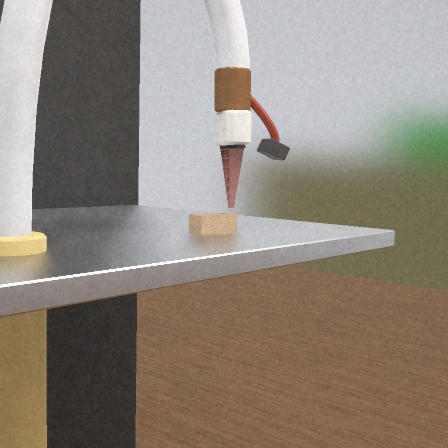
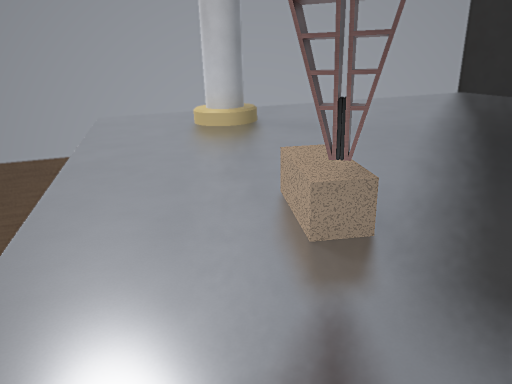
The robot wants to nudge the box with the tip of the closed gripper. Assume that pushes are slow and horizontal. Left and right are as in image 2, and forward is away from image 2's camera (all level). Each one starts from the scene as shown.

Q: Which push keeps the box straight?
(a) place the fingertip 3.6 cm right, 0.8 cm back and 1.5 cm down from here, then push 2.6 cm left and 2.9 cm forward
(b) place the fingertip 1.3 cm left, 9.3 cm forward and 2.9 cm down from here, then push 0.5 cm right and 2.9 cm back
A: (b)

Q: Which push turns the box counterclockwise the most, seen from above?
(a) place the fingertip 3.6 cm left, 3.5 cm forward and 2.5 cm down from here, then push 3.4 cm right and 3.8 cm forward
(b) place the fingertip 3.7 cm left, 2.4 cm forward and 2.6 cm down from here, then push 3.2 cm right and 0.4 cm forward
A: (b)

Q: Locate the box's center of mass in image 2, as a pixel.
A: (321, 185)

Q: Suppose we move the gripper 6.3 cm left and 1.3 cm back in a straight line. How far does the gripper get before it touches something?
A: All the way

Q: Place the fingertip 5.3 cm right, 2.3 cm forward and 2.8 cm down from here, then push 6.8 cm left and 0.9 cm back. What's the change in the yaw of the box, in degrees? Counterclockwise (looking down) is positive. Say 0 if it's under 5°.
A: -52

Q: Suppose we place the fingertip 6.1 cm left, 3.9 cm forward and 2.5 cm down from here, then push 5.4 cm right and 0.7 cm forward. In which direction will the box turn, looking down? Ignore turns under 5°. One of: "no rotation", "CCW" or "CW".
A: CW

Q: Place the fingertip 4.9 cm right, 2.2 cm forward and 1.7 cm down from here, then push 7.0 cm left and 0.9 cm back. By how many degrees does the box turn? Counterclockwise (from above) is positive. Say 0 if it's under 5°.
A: -54

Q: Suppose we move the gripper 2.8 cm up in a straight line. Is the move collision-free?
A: Yes.

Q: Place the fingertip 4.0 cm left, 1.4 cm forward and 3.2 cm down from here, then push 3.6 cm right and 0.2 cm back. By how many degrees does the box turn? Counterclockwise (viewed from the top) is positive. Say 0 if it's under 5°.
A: 31

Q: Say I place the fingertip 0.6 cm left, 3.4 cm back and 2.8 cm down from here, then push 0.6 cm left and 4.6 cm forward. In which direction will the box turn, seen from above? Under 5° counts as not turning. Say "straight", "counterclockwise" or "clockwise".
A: clockwise
